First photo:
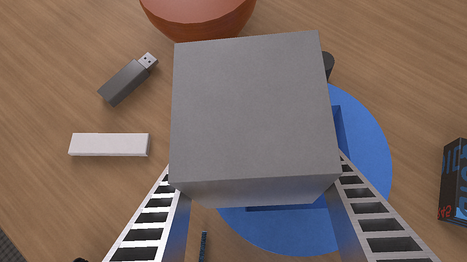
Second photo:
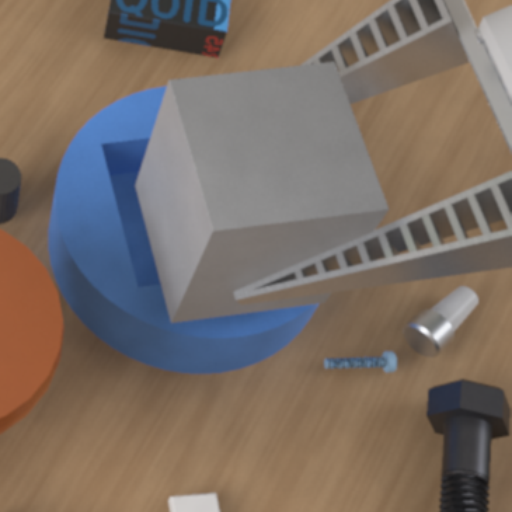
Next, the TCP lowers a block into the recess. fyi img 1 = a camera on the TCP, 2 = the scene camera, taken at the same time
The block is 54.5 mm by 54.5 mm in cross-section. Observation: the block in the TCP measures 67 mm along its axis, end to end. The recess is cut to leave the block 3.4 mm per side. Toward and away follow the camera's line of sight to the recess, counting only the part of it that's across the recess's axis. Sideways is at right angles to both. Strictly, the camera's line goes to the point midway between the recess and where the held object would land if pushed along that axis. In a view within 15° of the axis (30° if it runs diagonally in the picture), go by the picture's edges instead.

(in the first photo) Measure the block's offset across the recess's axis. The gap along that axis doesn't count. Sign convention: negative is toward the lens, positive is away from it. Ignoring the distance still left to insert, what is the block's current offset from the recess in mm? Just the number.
-7
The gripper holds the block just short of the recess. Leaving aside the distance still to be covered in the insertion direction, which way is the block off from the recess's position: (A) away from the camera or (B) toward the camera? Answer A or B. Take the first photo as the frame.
B
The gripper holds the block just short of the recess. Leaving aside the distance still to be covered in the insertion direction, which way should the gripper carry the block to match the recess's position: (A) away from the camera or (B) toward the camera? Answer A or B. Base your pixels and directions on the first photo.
A
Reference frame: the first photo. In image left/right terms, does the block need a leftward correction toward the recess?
No
